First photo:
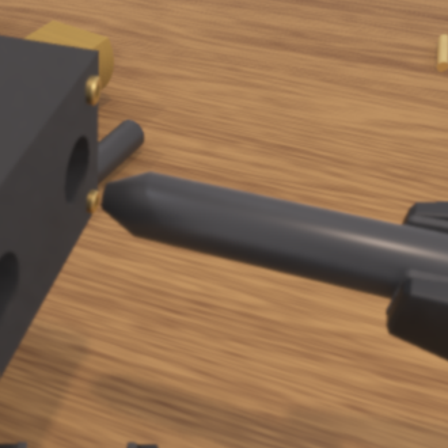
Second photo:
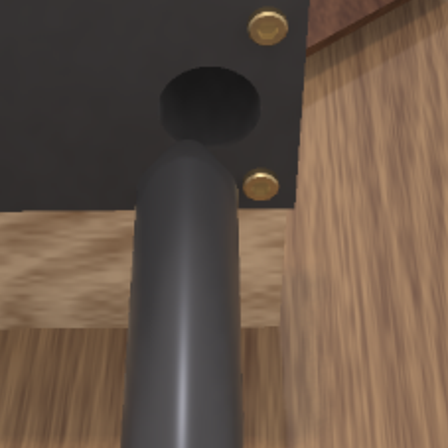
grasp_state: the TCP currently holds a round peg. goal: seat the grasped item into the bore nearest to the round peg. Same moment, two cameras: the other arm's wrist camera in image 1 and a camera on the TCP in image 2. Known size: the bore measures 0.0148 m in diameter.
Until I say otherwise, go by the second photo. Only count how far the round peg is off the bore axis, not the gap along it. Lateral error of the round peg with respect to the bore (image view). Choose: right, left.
Left
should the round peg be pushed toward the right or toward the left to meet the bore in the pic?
toward the right
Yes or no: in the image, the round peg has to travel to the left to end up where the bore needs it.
No
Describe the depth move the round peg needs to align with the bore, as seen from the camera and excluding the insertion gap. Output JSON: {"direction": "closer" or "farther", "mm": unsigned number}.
{"direction": "closer", "mm": 2.4}
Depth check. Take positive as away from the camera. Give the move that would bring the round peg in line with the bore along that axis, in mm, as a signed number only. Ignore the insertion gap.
-2.4
